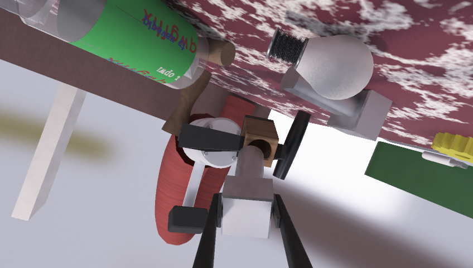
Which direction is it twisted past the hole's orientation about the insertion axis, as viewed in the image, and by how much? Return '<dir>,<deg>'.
counterclockwise,9.5

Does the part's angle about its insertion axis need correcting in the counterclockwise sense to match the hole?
No.

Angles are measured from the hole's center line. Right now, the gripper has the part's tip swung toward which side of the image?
Right

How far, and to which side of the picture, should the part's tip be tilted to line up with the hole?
4.7° to the left

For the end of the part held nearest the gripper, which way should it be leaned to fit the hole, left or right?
right

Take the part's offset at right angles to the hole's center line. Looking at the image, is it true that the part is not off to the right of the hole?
Yes

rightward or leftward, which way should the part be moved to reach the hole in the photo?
rightward

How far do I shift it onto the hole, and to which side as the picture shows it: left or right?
7.0 mm to the right
